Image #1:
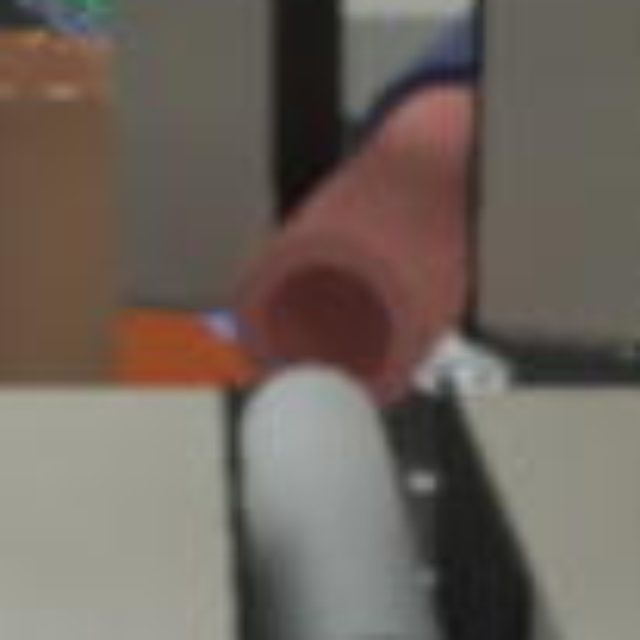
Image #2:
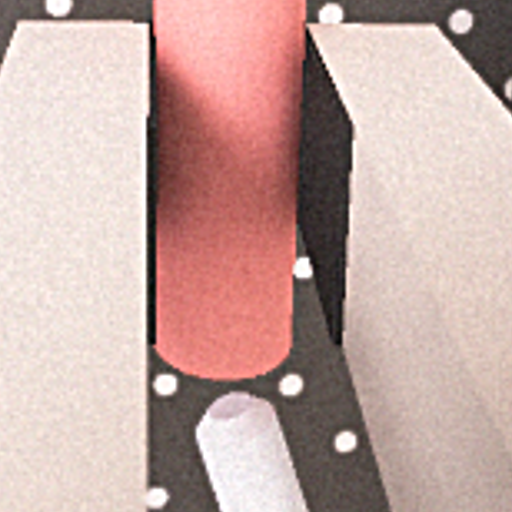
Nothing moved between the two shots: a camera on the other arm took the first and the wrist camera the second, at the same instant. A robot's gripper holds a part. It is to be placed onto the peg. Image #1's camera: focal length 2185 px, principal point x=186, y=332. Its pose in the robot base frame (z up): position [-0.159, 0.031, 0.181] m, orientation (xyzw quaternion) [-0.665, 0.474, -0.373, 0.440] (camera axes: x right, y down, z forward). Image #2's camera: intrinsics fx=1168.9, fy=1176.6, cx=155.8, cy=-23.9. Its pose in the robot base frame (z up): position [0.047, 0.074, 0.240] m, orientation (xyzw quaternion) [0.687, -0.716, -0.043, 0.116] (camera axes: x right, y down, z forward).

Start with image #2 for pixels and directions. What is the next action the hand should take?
Tilt the part's rear end 18° left and 6° farther from the camera, pivoting on its leading end. Move the part 0.13 cm left and 0.43 cm farther from the camera. Then slide it straight on.
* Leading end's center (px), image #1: x=326, y=329
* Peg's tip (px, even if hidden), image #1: x=309, y=426
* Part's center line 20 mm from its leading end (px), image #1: x=391, y=249
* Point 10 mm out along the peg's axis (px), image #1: x=301, y=384
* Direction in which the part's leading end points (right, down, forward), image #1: [-0.31, 0.31, -0.90]
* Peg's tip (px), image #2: x=230, y=406
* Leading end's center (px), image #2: x=221, y=342
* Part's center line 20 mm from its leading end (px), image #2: x=226, y=161
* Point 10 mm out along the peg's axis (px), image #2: x=202, y=323
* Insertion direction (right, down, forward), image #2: [0.30, 0.94, 0.16]
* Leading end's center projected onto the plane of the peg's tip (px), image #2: x=247, y=422
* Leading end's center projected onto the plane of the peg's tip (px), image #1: x=335, y=365
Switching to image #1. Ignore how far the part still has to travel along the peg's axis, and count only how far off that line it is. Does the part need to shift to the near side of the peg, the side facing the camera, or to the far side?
far
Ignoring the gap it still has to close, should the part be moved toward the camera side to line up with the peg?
No
